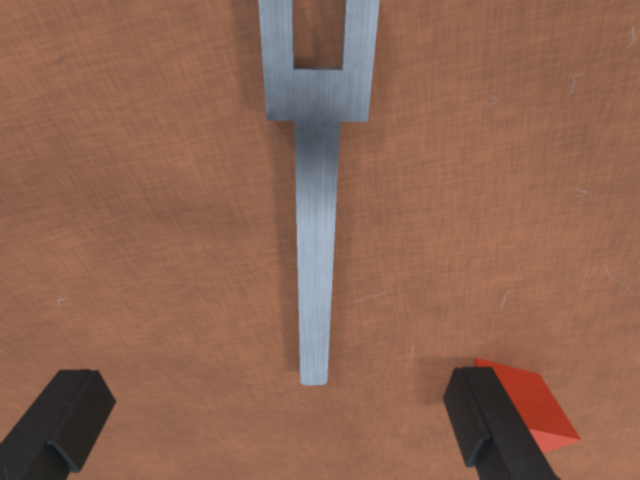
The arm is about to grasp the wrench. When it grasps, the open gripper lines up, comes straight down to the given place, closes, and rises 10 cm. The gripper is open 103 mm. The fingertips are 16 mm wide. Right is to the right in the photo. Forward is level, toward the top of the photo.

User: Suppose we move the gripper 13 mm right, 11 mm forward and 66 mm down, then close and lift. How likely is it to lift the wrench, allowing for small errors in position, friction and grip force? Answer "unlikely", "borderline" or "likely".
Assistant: borderline

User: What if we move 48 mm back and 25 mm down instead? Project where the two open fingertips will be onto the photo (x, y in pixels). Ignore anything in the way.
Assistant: (175, 397) and (406, 395)

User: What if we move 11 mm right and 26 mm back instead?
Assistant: (167, 429) and (462, 426)
